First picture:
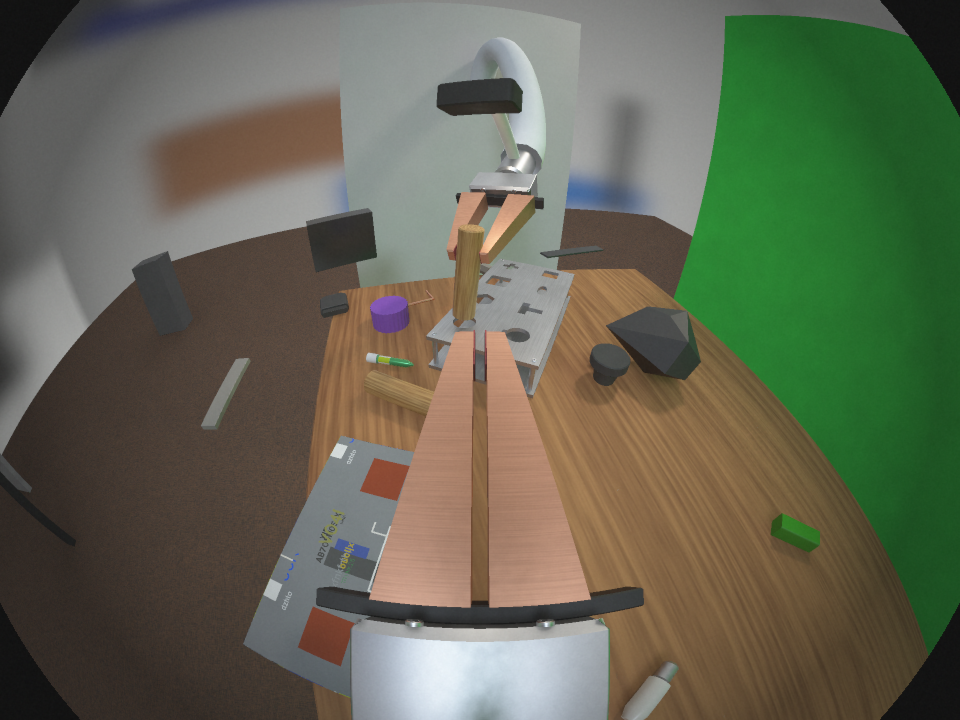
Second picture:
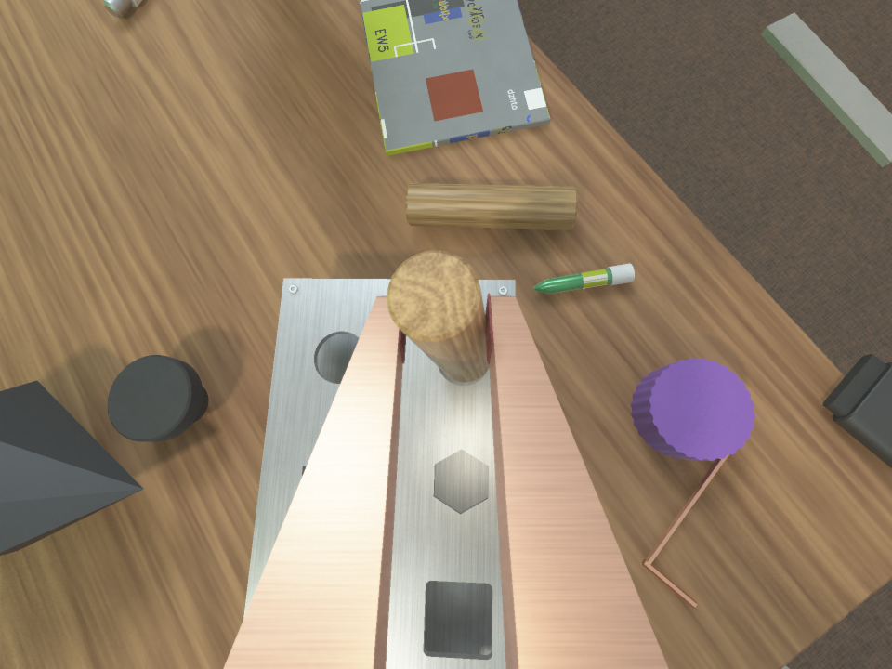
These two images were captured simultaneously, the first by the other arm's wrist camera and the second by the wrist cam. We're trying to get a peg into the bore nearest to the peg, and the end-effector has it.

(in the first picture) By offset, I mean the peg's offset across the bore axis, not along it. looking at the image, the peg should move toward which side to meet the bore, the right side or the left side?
the right side
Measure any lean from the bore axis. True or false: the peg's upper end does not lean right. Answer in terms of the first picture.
false
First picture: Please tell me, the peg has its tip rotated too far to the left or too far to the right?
Too far to the left.
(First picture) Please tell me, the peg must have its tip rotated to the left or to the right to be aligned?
To the right.
